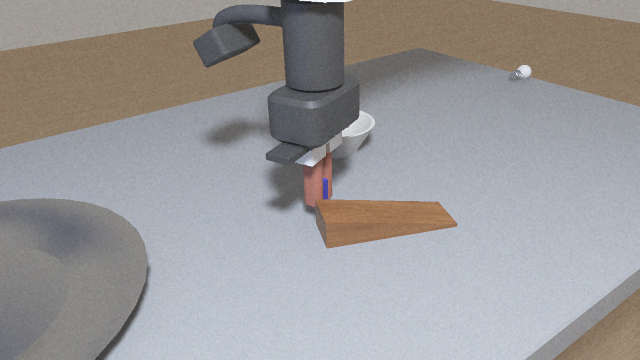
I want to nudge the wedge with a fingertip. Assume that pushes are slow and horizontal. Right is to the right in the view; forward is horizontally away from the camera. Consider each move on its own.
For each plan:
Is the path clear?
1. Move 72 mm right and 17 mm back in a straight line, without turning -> No.
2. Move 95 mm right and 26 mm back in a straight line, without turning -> No.
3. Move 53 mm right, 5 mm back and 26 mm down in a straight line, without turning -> No.
